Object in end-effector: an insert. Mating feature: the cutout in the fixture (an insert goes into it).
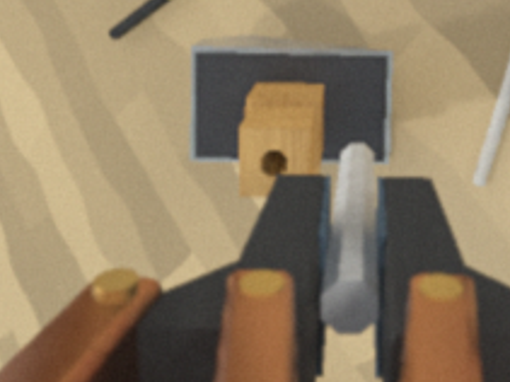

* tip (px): (357,159)
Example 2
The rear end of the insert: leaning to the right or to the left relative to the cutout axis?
left
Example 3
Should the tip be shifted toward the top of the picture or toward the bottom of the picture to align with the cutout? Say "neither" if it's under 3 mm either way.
down
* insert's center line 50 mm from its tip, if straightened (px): (363,244)
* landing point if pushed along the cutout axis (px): (354,118)
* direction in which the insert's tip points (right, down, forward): [-0.01, -0.09, 1.00]
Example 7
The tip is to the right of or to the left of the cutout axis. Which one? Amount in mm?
right, 21.5 mm
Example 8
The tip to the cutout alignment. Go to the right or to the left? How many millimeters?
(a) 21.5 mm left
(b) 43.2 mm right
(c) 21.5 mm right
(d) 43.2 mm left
a
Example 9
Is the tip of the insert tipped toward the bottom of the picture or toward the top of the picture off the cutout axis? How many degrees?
down, 1°
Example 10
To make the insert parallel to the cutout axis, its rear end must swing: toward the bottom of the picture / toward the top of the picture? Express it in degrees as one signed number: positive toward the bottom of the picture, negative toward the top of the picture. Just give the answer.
1
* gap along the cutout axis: 41.9 mm
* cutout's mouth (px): (274,163)
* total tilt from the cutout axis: 2°
